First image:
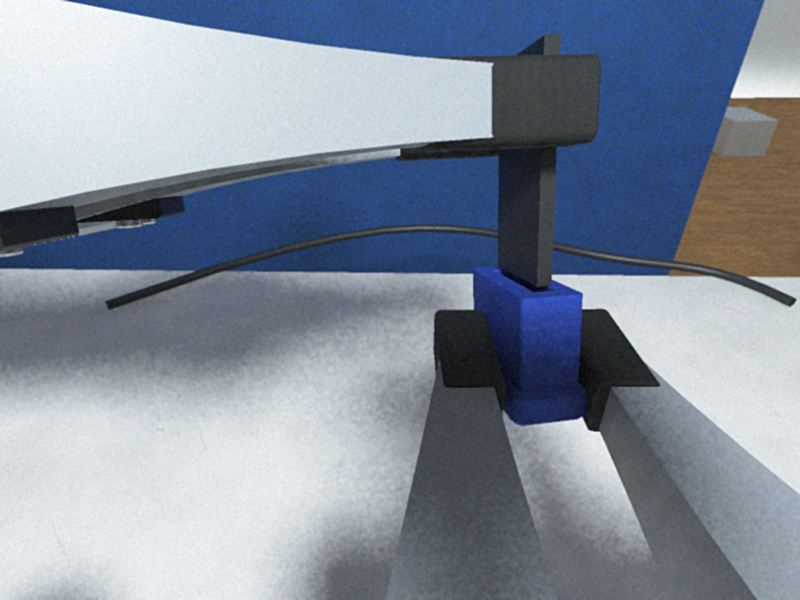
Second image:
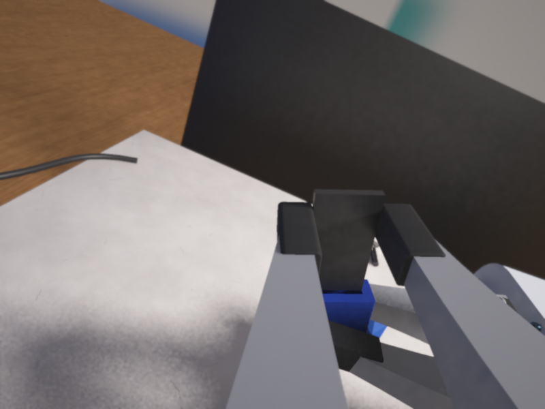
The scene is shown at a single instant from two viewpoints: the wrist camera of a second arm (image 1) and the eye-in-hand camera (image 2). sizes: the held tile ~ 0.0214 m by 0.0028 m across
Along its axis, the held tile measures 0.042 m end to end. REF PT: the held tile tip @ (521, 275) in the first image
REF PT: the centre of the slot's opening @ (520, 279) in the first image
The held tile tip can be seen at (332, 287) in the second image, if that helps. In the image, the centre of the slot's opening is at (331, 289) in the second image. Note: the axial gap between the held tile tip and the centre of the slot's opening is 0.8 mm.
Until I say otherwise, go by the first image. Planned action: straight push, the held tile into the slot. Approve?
Yes. It's lined up and straight, so push it straight in.
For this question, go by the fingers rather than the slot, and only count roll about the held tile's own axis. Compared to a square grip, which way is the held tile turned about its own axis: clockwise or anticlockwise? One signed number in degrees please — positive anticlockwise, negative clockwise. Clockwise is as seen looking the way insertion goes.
0
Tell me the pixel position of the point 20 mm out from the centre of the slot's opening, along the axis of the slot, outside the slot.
(522, 178)
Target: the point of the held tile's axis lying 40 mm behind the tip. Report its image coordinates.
(526, 60)
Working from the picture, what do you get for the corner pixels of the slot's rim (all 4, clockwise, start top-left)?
(493, 269), (509, 268), (554, 290), (533, 292)
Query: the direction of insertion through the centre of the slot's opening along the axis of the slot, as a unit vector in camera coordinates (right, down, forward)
[0.05, 0.97, 0.25]
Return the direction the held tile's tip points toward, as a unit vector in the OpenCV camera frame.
[0.04, 0.97, 0.25]
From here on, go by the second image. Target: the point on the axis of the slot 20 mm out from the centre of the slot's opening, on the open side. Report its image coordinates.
(339, 248)
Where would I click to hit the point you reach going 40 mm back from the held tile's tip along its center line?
(348, 196)
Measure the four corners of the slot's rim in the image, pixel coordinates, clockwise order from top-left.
(301, 285), (360, 286), (362, 294), (302, 293)
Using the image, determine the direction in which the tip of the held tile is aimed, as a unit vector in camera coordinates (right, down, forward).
[-0.03, 0.85, 0.53]
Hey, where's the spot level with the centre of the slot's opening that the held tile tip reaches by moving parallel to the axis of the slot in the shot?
(332, 289)
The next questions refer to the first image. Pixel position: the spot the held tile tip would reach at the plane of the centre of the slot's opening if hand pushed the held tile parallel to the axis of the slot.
(521, 279)
